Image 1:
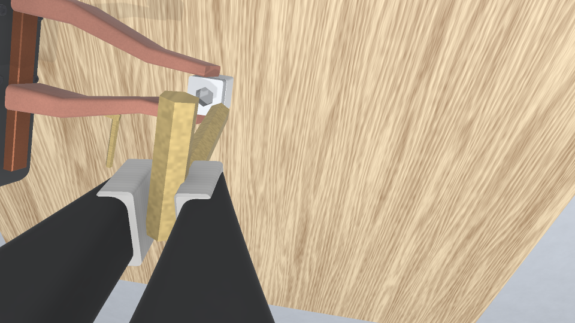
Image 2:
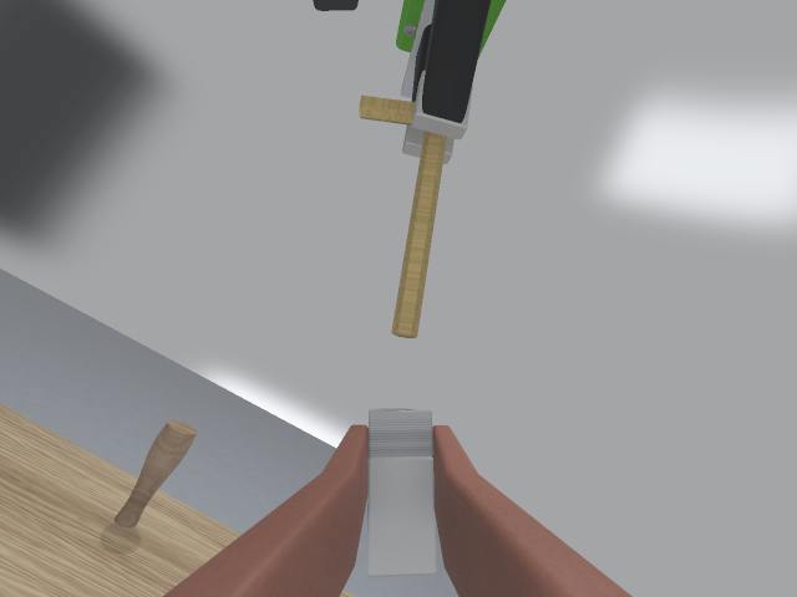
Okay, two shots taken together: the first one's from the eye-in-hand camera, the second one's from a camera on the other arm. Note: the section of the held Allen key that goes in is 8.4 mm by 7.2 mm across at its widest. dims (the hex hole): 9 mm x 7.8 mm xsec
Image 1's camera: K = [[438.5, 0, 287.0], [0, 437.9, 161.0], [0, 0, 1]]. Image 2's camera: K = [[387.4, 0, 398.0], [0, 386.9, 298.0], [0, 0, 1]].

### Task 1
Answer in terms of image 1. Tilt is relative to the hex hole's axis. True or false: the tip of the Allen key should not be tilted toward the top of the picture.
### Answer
True
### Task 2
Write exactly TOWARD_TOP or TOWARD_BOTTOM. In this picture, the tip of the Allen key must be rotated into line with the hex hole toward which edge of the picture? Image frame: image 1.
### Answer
TOWARD_BOTTOM
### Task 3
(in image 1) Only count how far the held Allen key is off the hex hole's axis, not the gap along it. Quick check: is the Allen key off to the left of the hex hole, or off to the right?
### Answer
It's off to the right.
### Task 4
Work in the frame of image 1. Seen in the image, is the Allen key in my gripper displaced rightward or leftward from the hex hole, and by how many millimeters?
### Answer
Rightward, 10.3 mm
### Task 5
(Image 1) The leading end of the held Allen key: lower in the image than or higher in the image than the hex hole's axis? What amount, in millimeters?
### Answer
Lower, 4.2 mm
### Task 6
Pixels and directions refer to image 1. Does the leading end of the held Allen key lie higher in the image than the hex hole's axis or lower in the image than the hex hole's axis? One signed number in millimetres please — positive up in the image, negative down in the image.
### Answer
-4.2
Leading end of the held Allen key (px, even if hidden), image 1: [220, 112]
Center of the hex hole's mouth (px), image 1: [204, 96]
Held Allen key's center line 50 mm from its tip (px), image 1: [194, 160]
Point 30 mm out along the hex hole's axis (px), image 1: [189, 104]
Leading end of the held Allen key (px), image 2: [404, 336]
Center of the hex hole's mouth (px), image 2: [398, 409]
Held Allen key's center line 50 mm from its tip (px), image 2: [426, 196]
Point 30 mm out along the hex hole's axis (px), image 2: [397, 304]
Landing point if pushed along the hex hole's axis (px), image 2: [404, 407]
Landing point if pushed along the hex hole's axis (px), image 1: [227, 106]
